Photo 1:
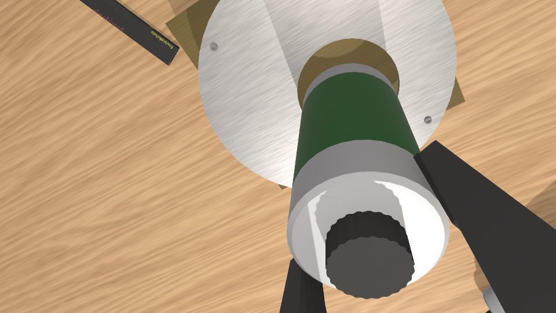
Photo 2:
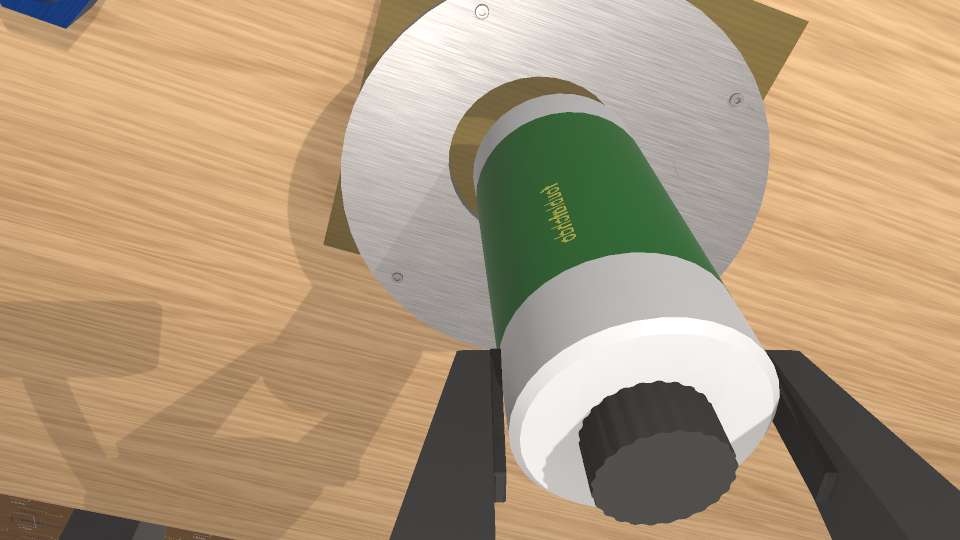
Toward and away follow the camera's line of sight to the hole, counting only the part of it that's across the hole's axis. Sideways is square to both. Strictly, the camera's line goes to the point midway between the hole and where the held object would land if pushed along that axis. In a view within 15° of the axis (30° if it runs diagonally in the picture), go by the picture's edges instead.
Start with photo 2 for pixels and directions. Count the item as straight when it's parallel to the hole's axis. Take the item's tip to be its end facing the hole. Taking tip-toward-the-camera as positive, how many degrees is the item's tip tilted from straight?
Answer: 2.6 degrees

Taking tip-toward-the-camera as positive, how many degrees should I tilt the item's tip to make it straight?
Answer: -2.6 degrees

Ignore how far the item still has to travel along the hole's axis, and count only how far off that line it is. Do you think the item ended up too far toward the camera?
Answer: Yes

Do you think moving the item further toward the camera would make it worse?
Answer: Yes

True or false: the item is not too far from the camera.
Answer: True

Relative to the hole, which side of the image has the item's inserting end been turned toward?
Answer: Left

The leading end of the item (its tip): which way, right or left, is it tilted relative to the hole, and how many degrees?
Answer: Left, 3.5°

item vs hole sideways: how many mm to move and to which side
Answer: 5.5 mm, left

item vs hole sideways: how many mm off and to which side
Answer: 5.5 mm, right
